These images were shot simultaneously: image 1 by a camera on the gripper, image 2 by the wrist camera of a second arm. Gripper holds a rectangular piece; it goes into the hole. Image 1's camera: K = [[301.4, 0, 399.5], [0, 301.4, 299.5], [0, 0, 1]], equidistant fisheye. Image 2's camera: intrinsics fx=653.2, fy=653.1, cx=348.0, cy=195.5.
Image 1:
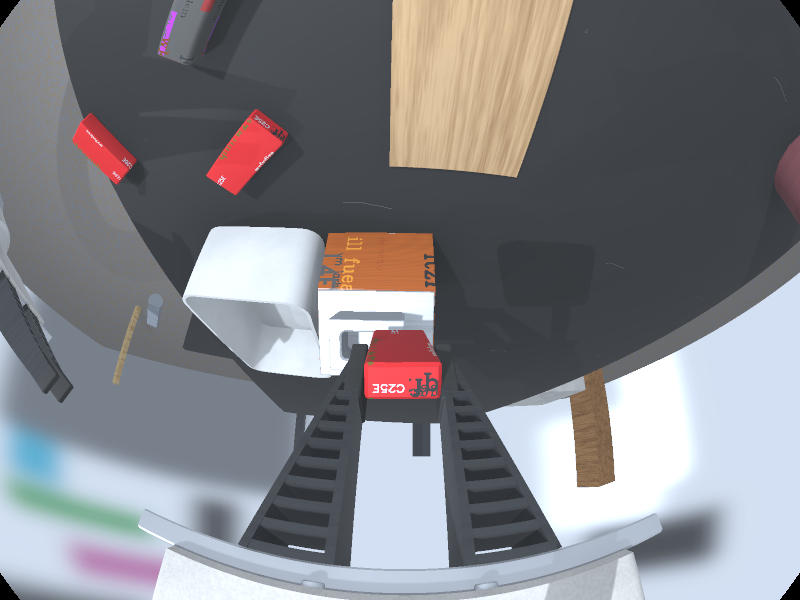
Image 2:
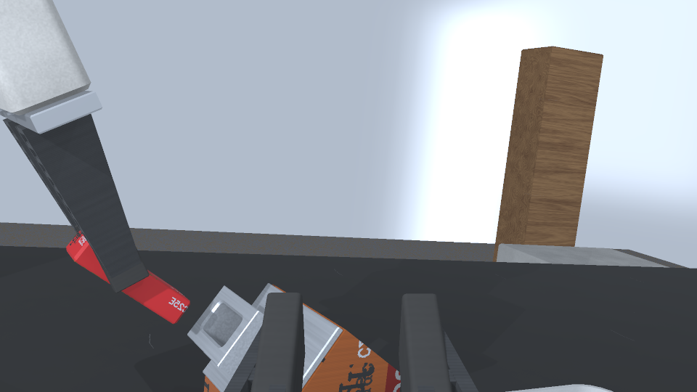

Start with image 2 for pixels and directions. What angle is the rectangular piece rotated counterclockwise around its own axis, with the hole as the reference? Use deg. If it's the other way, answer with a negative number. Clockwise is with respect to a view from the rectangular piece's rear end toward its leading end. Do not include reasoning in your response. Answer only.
+1

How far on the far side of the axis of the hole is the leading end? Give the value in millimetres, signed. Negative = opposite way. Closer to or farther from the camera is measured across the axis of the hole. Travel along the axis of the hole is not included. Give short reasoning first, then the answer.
Image 2: leading end at [176, 307], hole at [220, 323]
Image 1: leading end at [398, 342], hole at [366, 346]
Let g be the gap along the axis, d the offset away from image 2's camera, and s the offset downward in image 2
s ≈ 5.1 mm
In image 2 it looks 20.4 mm out along the axis: 0.88 g + 0.48 d = 20.4
In image 1 it looks 13.2 mm across the axis (right is positive): 0.89 d - 0.46 s = 13.2
Solving: g = 13.7 mm, d = 17.5 mm
Answer: +17.5

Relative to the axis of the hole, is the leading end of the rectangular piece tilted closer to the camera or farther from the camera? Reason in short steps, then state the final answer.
If it were straight, the rectangular piece would be seen about 65° from end-on
It's seen about 67° from end-on
Its rear end leans 67 - 65 = 2° farther from the camera, so its leading end points closer to the camera
Answer: closer

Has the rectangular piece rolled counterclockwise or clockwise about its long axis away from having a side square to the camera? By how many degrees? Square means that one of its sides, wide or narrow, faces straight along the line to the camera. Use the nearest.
4° clockwise
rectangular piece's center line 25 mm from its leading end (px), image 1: [400, 357]
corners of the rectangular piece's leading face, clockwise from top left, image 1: [376, 332], [421, 332], [421, 352], [376, 352]
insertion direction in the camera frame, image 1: [0.01, -0.11, 0.99]
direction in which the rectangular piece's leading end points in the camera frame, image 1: [-0.03, -0.09, 1.00]
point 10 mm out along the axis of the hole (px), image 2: [204, 311]
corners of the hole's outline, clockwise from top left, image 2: [220, 300], [242, 318], [221, 347], [200, 327]
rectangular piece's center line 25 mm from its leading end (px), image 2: [131, 277]
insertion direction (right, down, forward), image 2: [0.62, 0.60, 0.51]
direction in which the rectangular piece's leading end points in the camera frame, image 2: [0.65, 0.59, 0.48]
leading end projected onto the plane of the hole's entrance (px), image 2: [198, 322]
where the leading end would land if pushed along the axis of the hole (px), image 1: [399, 335]
